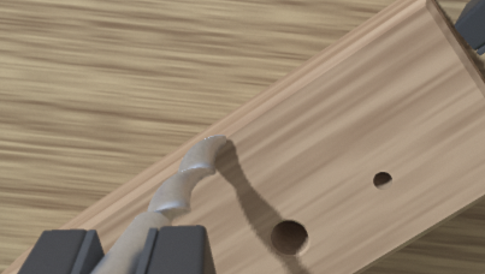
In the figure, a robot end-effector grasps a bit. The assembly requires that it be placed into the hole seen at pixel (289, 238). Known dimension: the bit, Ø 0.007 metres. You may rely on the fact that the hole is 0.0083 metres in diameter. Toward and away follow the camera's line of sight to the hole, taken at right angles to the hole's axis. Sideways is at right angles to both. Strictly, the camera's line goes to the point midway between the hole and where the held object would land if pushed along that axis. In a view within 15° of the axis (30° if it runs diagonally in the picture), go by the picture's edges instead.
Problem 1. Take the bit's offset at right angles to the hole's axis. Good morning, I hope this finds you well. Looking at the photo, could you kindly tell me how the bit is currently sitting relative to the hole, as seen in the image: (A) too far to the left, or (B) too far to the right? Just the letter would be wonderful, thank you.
A
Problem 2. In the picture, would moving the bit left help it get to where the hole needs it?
No
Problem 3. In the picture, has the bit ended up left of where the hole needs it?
Yes
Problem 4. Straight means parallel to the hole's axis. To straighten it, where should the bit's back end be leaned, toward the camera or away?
It should be leaned toward the camera.
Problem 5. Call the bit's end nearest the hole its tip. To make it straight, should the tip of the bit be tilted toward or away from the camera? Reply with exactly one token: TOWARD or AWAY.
AWAY
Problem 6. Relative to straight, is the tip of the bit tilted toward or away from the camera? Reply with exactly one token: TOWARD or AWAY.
TOWARD
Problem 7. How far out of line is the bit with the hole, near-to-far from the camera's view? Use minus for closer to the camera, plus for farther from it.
-12.9 mm
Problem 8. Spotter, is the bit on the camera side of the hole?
Yes
